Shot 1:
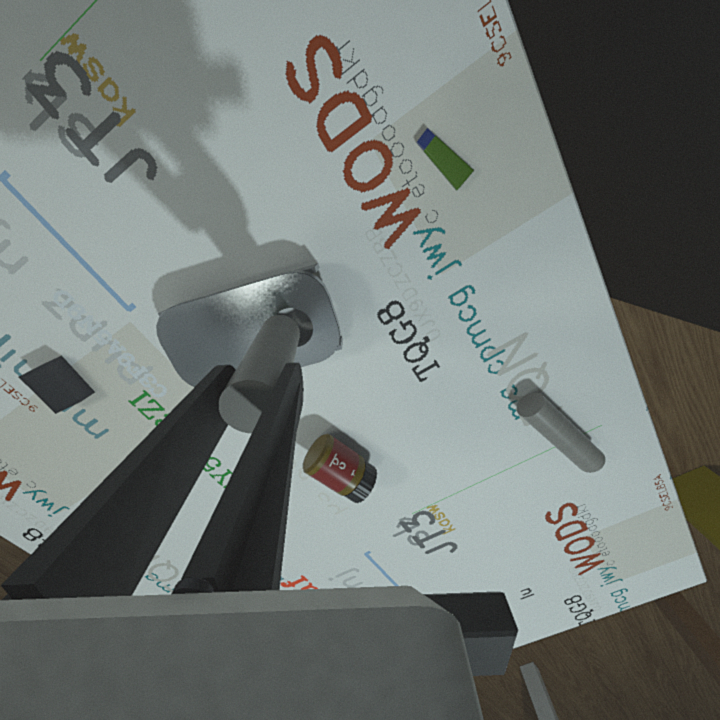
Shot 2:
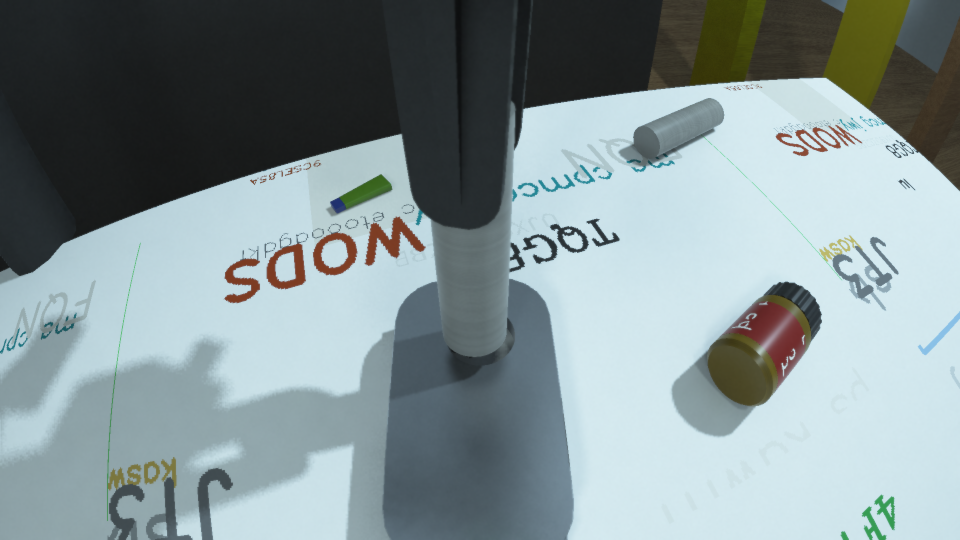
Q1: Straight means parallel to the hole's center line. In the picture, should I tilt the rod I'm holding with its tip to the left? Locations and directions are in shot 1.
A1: No
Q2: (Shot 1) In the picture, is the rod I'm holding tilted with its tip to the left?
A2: Yes
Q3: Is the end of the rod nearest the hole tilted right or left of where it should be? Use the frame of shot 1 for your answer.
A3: left
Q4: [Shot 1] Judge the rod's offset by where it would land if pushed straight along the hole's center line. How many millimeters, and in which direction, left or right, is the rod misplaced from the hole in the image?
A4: 5 mm, left
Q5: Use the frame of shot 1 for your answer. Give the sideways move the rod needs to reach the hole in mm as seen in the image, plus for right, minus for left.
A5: +5 mm
